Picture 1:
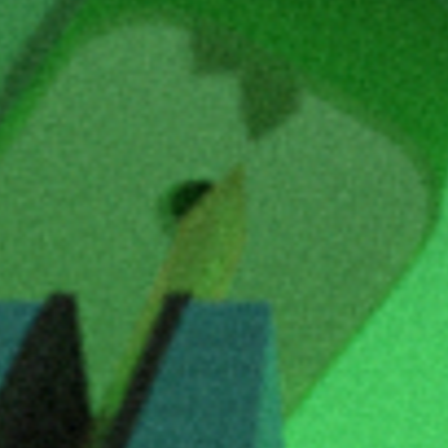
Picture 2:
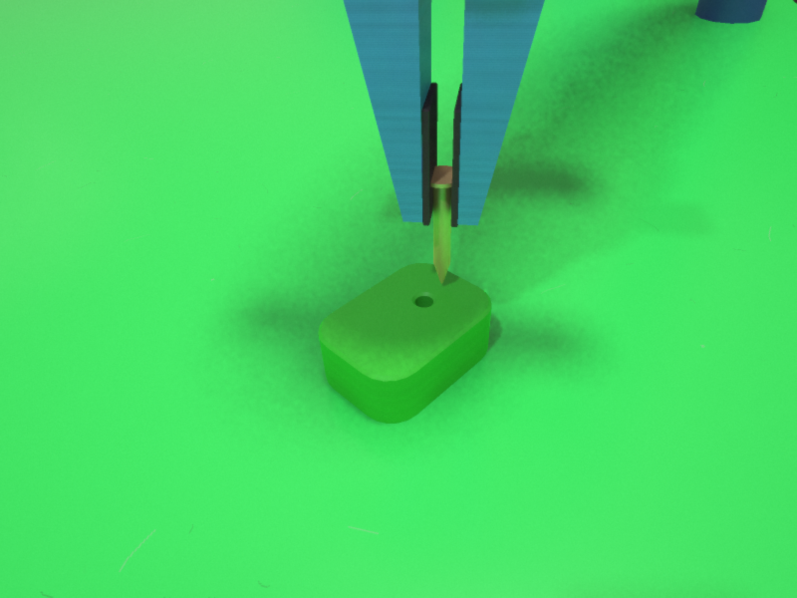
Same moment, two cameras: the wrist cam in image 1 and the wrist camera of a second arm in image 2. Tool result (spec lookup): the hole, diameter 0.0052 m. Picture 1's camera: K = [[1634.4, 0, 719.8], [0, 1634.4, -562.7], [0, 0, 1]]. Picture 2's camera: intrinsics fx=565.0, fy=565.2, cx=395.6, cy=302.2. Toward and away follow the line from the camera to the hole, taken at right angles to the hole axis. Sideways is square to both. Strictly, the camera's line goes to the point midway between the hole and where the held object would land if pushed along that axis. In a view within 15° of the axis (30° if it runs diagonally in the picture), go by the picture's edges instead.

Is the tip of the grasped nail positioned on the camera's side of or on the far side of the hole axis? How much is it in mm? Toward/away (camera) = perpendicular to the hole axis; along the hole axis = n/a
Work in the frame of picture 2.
Far side, 5 mm
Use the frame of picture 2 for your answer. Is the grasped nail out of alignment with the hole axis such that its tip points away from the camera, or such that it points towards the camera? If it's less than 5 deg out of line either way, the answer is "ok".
ok
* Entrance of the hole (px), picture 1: (199, 214)
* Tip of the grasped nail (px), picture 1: (242, 165)
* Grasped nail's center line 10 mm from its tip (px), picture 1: (200, 264)
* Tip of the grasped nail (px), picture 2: (441, 282)
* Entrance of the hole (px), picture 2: (424, 299)
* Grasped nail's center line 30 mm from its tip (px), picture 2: (442, 186)
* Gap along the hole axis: 2 mm
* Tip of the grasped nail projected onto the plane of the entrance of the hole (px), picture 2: (441, 287)
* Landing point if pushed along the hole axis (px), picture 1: (248, 149)
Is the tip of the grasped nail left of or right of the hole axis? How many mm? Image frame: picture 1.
Right, 2 mm
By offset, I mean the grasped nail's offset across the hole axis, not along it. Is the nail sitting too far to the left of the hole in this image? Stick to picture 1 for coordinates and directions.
No
